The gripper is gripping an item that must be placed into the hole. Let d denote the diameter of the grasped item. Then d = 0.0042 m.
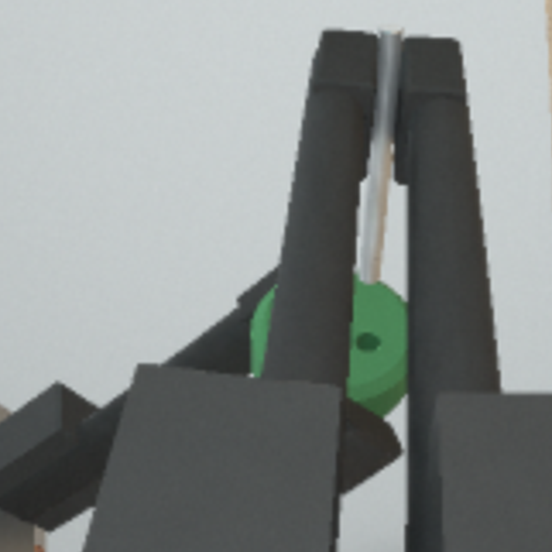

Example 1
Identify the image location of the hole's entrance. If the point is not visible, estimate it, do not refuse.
(367, 341)
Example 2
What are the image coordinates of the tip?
(369, 278)
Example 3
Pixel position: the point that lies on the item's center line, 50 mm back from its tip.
(389, 45)
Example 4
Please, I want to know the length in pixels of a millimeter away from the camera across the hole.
3.8
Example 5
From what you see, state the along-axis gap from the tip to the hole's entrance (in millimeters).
21.3 mm
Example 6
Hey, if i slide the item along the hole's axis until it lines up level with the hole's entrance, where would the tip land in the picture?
(361, 336)
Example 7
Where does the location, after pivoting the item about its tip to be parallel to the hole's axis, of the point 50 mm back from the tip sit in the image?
(394, 84)
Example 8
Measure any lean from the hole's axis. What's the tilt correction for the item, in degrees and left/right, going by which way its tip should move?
1.8° left
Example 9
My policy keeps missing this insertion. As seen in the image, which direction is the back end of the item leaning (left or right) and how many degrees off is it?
Left, 1.8 degrees
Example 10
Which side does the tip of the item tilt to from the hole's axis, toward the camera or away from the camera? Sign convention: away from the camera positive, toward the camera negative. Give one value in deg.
-13.8
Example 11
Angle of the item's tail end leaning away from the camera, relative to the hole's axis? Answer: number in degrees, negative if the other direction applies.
13.8
